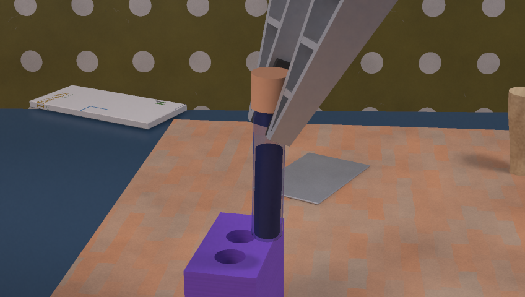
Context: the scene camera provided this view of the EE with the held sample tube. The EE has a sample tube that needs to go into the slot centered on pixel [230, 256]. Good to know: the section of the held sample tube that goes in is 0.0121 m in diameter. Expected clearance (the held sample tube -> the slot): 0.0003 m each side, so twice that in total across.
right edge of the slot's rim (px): (245, 256)
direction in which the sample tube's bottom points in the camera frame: [-0.02, 0.92, 0.38]
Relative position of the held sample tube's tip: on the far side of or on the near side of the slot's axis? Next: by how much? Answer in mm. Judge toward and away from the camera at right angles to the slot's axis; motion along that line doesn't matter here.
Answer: near side, 5.5 mm
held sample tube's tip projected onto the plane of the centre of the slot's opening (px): (267, 262)
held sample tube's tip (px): (266, 235)
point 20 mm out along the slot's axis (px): (228, 211)
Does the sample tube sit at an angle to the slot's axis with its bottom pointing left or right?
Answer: left
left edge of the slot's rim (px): (214, 256)
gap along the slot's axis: 12.0 mm
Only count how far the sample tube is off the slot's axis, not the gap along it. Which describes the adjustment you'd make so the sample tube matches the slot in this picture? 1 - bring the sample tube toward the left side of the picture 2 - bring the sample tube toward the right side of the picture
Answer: 1
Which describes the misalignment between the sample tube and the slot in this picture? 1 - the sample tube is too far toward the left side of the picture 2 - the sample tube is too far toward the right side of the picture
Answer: 2
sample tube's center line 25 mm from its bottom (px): (268, 177)
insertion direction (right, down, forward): [0.01, 0.94, 0.35]
